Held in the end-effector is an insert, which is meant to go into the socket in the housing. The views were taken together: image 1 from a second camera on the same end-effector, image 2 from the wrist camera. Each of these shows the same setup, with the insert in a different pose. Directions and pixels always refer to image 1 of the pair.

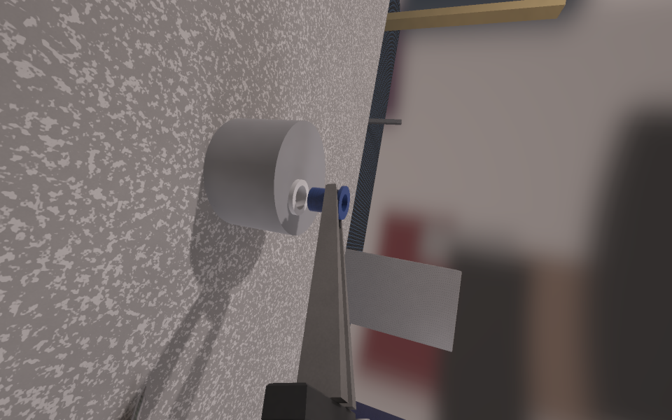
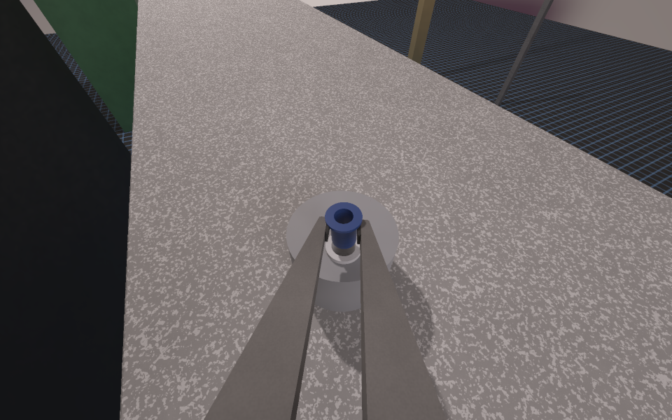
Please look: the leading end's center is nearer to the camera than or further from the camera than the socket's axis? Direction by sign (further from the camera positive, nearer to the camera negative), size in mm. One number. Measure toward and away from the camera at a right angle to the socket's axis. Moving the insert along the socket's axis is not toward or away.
0.1

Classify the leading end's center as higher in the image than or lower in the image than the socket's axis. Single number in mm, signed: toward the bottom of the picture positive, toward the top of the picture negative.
-0.1

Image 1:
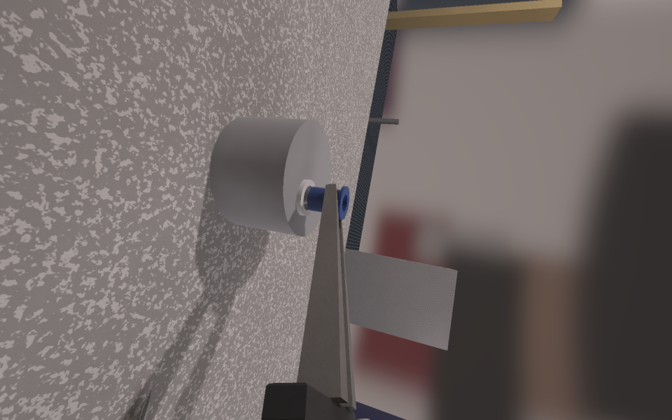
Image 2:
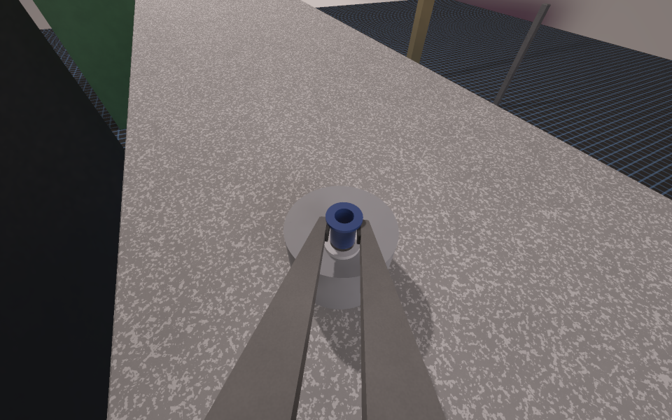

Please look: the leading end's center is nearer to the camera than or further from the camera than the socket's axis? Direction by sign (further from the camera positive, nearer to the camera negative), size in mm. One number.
0.0

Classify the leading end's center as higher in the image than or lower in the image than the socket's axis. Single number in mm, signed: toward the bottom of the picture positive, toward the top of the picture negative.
0.0

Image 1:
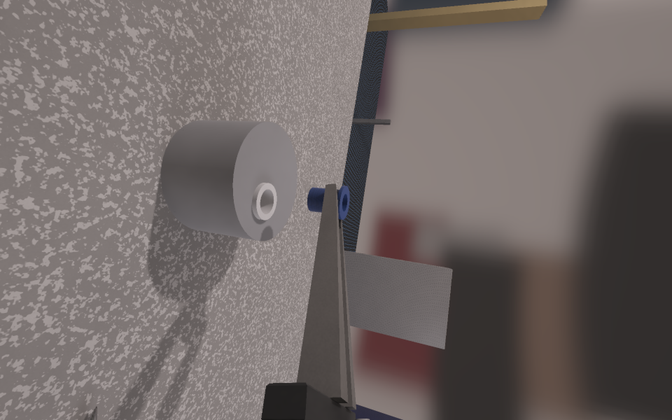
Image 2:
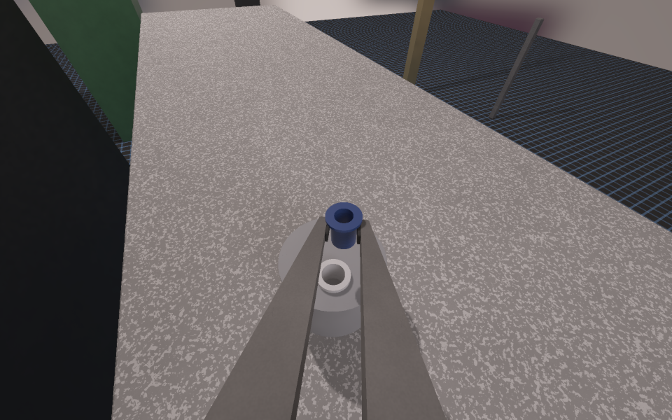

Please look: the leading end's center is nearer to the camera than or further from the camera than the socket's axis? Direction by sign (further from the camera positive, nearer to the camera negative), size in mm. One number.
11.3

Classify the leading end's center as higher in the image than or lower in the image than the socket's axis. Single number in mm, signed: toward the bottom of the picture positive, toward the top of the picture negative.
-5.1

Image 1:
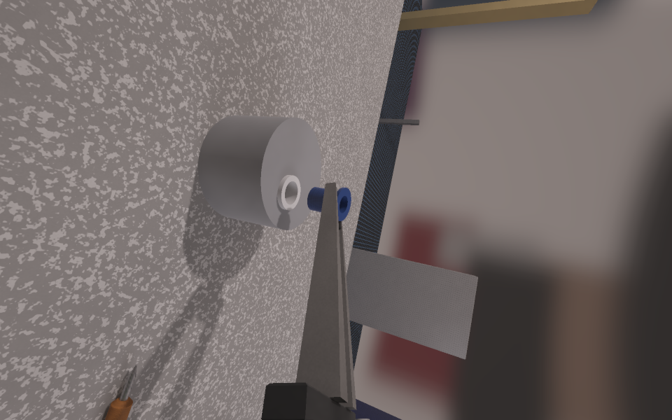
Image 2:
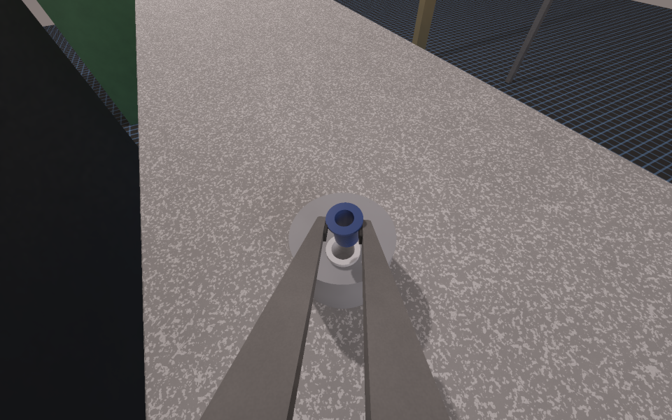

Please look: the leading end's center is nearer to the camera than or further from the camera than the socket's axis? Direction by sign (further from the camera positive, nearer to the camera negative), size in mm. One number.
2.3

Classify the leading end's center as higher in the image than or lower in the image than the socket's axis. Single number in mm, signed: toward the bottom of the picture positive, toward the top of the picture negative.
1.4
